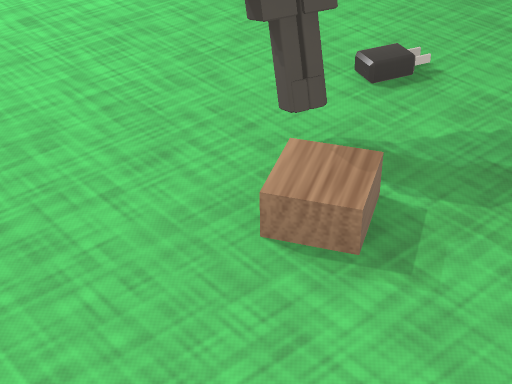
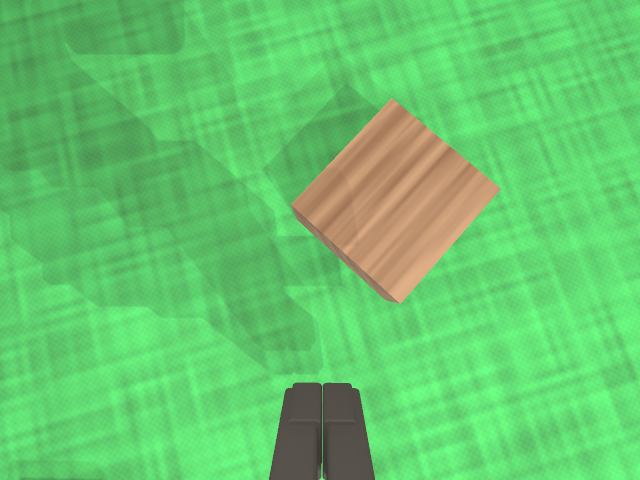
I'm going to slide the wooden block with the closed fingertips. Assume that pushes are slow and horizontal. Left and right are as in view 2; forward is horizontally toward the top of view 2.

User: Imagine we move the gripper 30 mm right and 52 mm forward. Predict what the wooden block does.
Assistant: It slides, and turns counterclockwise by about 25° (seen from above).
